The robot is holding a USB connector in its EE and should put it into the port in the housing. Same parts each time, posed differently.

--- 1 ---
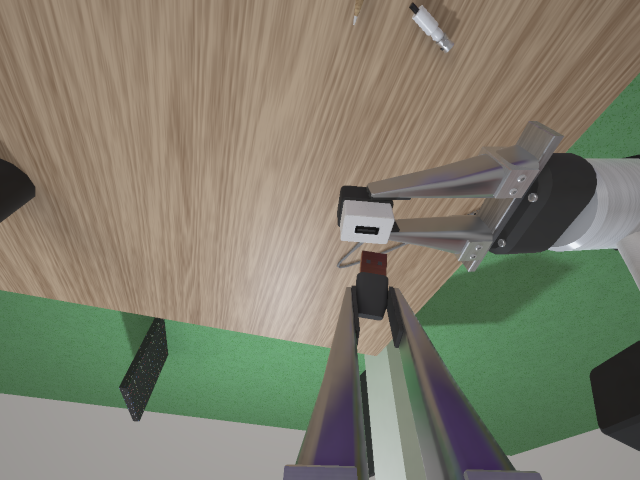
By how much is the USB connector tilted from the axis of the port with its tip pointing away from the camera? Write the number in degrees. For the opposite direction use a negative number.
-14

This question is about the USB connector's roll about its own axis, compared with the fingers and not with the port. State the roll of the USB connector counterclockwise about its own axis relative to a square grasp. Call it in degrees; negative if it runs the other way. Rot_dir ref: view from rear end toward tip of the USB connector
-2
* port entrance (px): (366,230)

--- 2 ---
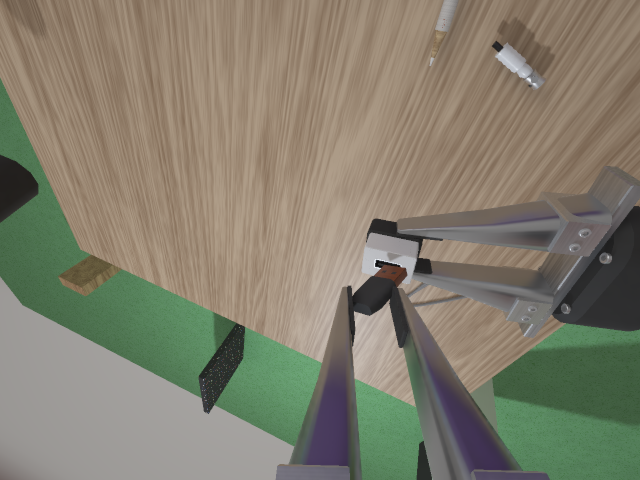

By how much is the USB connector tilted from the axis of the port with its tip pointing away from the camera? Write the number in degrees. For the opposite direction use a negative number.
-1

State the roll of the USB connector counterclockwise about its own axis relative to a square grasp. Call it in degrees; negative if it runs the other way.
+23
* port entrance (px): (387,265)
